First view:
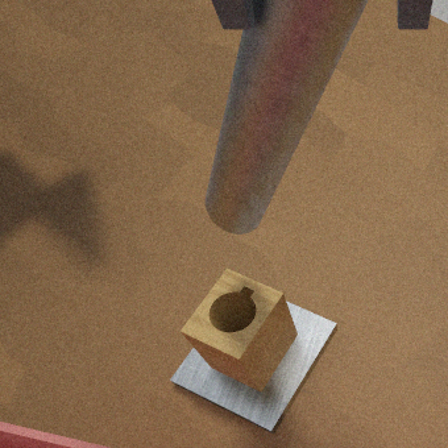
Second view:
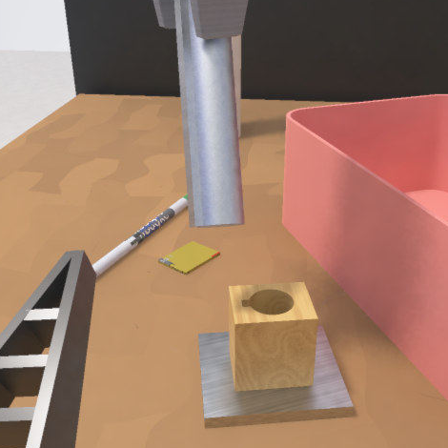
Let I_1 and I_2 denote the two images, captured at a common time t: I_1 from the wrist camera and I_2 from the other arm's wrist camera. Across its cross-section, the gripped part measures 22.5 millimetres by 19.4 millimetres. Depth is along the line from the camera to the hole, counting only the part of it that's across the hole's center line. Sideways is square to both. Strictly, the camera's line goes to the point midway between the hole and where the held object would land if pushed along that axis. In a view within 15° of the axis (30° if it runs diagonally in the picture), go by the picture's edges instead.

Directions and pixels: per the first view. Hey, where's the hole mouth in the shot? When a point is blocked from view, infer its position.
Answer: [232, 311]

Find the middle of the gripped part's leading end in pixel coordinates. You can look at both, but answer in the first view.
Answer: [234, 207]

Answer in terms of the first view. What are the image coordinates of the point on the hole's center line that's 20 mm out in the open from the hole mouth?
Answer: [216, 283]

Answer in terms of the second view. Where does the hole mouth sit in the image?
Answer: [271, 301]

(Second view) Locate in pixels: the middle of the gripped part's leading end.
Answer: [220, 225]

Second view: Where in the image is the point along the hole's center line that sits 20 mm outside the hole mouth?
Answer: [272, 261]

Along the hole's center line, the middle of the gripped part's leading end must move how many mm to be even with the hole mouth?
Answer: 37.9 mm

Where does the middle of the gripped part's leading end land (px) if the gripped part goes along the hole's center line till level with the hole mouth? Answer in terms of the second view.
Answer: [221, 304]

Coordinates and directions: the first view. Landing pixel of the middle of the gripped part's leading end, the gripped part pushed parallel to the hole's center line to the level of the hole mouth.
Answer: [261, 273]

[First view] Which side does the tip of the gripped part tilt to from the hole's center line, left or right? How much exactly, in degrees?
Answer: left, 18°

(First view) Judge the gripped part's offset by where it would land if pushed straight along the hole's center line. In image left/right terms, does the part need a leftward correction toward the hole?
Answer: Yes

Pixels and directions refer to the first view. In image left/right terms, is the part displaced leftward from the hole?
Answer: No

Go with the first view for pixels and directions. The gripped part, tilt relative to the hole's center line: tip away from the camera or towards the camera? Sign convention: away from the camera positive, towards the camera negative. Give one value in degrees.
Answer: +25

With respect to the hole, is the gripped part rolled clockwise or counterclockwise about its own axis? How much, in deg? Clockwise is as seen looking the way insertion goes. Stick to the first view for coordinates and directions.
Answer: counterclockwise, 27°

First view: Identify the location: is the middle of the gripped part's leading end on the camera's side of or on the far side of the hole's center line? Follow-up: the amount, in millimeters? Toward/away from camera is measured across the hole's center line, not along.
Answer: far side, 12.3 mm

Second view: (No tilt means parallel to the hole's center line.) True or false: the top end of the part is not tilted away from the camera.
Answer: False
